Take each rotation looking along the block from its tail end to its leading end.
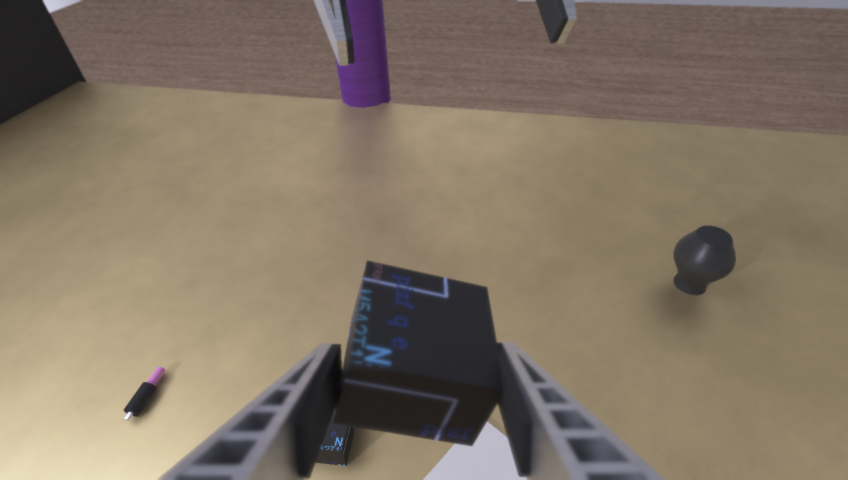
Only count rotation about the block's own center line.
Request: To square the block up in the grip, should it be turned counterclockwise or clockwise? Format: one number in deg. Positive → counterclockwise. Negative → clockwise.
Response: 16.4
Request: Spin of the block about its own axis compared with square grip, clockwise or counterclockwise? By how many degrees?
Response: 16.4 degrees clockwise
